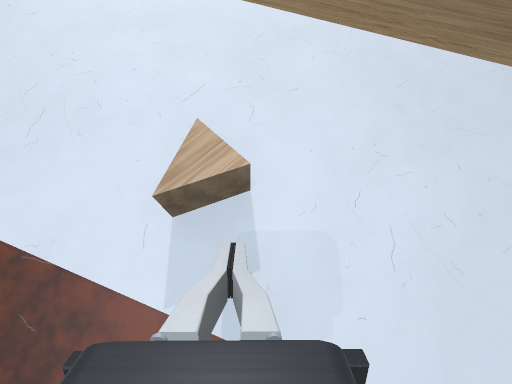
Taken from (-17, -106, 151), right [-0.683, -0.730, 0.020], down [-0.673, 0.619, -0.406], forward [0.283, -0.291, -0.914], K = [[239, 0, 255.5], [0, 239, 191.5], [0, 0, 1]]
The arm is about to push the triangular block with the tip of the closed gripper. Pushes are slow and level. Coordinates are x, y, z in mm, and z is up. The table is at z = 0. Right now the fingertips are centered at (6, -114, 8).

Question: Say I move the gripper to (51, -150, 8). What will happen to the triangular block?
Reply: It slides, and turns counterclockwise by about 45° (seen from above).
